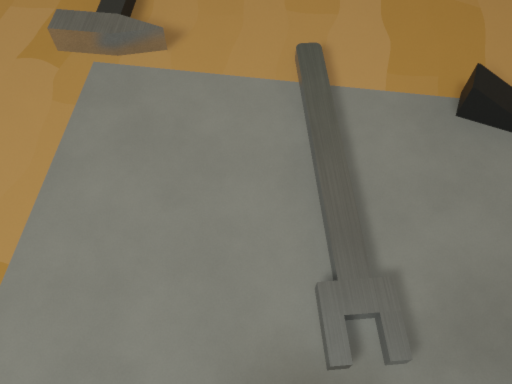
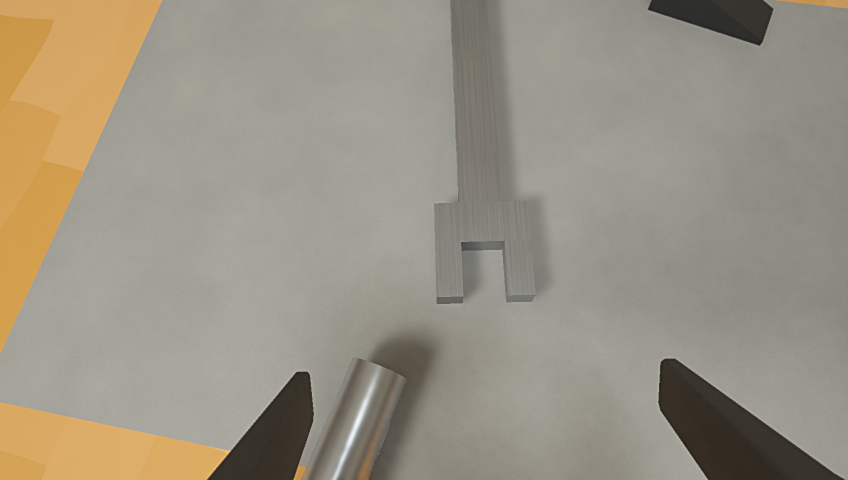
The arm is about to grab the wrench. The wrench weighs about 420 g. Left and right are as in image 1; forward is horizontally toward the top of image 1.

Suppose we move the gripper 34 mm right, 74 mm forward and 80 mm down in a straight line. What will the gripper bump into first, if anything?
Nothing
